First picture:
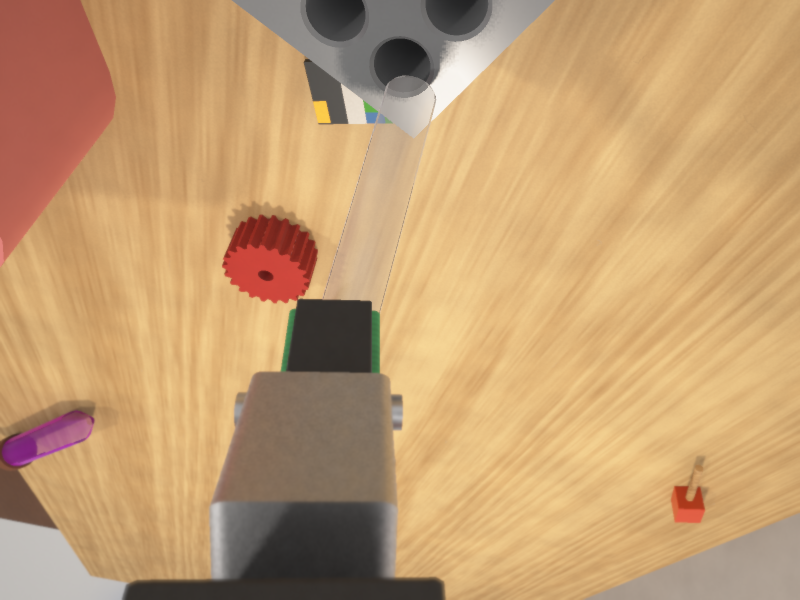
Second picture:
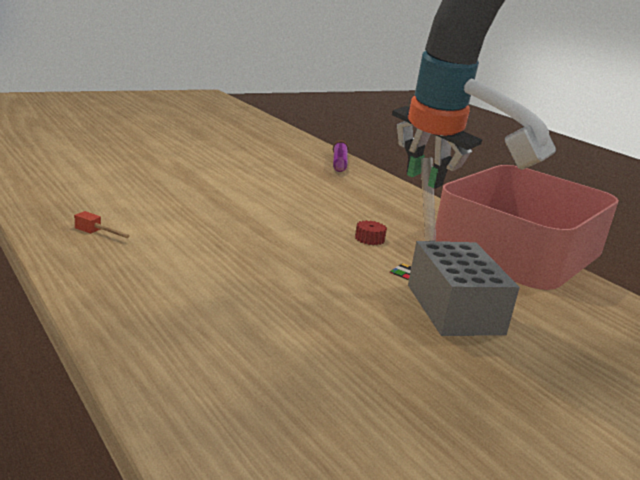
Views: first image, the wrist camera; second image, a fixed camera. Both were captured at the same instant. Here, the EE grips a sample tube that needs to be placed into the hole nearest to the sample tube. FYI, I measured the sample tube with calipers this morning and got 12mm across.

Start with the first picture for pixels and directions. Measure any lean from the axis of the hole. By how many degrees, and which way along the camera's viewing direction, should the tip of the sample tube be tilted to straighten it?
21° away from the camera
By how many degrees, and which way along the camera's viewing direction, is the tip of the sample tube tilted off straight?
21° toward the camera
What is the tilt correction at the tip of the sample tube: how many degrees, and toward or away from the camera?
21° away from the camera
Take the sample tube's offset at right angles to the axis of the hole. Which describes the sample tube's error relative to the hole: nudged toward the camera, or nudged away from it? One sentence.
It's nudged away from the camera.
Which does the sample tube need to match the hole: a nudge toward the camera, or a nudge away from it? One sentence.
It needs a nudge toward the camera.
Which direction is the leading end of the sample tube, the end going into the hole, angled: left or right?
right
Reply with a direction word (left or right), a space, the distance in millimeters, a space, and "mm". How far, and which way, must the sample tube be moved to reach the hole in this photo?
left 3.5 mm
